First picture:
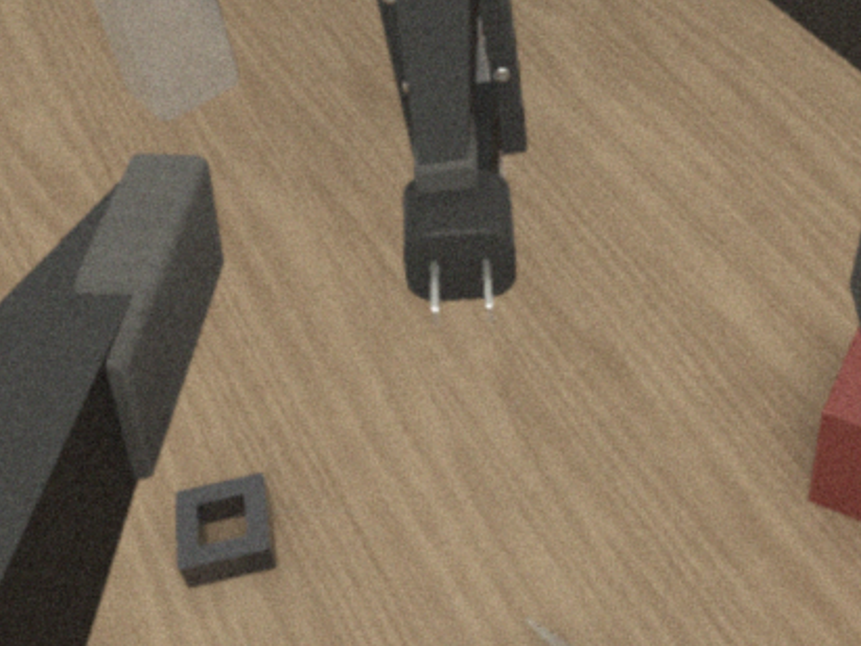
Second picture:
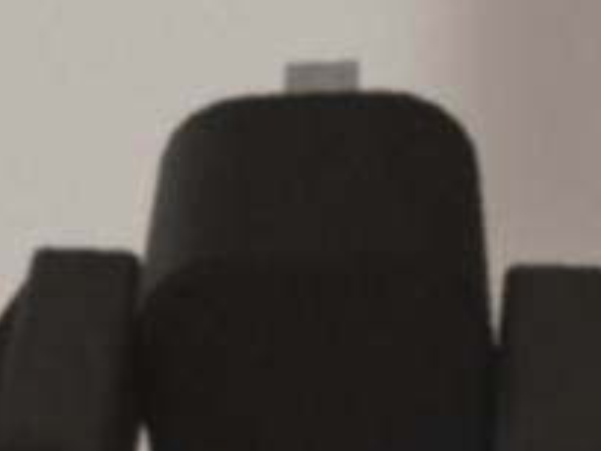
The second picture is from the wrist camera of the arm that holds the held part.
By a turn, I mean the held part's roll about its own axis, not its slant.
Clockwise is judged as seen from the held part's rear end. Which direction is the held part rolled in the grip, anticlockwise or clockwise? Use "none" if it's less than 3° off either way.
Anticlockwise

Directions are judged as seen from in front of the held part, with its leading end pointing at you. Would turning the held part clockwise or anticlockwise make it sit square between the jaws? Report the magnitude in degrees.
Anticlockwise, 5.0°

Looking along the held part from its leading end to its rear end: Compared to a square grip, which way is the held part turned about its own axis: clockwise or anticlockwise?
Clockwise

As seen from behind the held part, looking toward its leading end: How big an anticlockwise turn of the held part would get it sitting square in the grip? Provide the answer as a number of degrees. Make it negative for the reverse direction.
-5.0

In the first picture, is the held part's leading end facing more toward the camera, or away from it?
Toward
